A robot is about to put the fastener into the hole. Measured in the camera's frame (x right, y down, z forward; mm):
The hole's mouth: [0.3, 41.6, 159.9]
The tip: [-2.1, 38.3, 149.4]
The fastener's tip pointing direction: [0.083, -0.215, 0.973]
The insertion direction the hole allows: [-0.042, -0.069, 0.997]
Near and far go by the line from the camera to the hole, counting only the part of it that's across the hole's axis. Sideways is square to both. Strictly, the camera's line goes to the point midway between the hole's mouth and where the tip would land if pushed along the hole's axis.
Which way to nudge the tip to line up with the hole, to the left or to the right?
right

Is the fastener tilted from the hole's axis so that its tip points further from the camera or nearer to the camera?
nearer

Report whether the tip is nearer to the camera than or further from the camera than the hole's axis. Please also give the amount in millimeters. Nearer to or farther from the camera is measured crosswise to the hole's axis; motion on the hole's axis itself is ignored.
nearer, 4.3 mm

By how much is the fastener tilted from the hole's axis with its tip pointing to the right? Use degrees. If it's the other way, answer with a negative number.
+8.0
